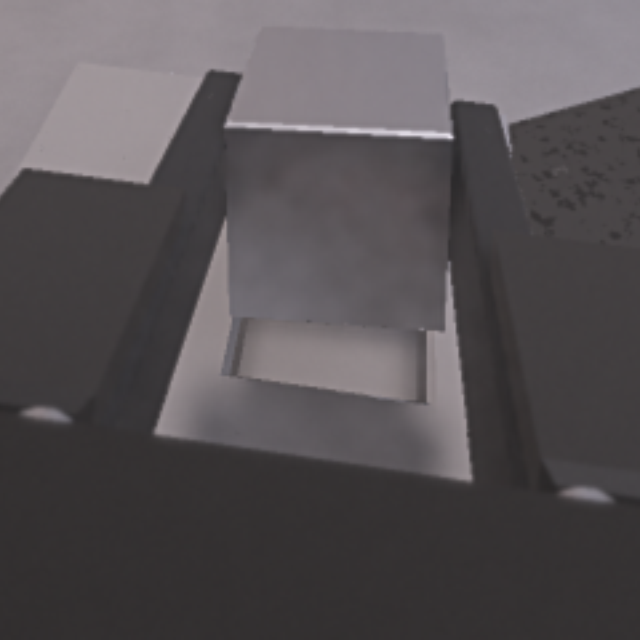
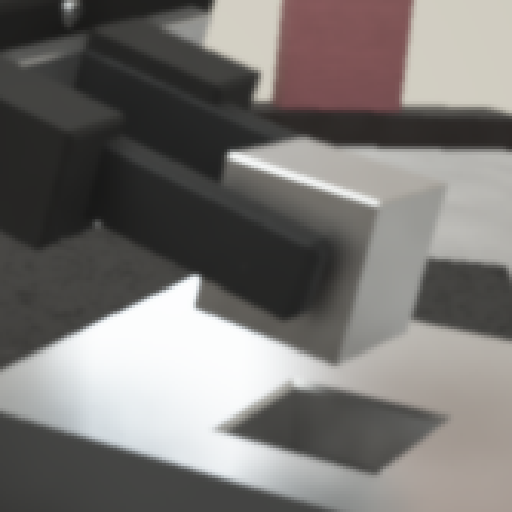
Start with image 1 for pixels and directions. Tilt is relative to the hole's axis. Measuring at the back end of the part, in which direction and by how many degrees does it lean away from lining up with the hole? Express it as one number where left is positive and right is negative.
+5.0°
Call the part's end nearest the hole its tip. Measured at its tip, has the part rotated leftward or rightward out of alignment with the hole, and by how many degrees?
Rightward, 5.0°
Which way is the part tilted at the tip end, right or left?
Right
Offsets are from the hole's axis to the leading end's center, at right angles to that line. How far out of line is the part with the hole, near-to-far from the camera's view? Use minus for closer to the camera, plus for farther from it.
-7 mm
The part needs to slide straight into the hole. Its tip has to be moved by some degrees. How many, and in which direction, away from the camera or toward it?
8.5 degrees, away from the camera.
